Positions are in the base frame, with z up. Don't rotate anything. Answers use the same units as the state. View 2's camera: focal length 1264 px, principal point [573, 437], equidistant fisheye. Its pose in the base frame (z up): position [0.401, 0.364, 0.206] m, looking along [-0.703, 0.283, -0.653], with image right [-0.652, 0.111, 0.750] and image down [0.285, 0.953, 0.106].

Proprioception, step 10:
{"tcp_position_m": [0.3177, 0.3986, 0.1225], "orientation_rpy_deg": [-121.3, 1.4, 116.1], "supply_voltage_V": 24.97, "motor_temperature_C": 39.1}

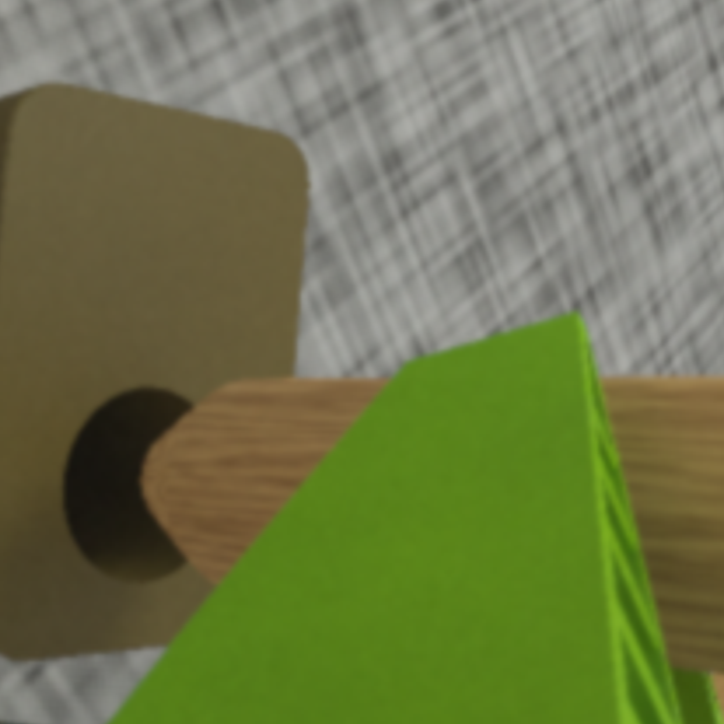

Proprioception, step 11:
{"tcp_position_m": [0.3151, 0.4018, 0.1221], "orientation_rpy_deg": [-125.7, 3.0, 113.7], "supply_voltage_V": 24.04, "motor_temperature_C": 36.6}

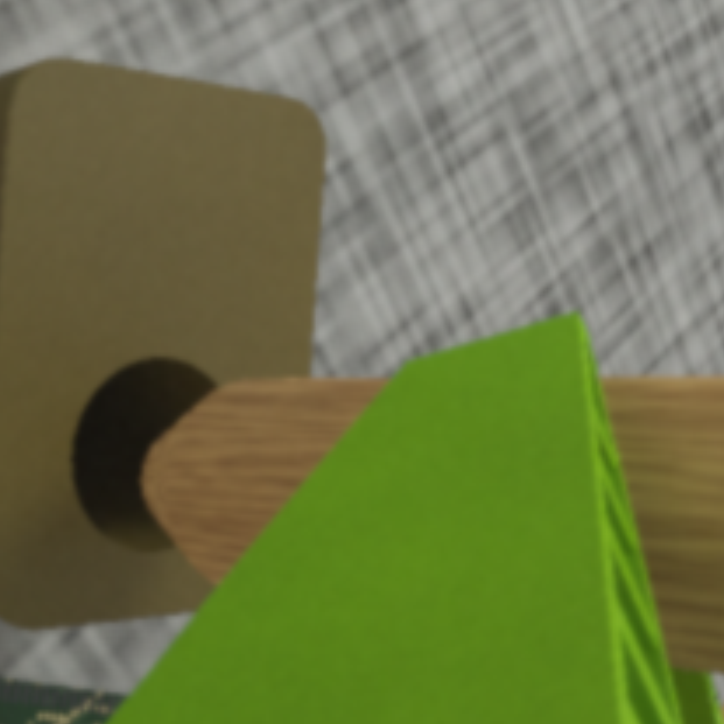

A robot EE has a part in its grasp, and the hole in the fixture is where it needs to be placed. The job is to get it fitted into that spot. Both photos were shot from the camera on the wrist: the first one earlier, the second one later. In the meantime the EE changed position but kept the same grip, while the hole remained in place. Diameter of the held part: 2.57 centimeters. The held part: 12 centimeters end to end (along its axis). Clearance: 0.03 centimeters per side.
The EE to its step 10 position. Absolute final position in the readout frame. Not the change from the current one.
[0.3177, 0.3986, 0.1225]
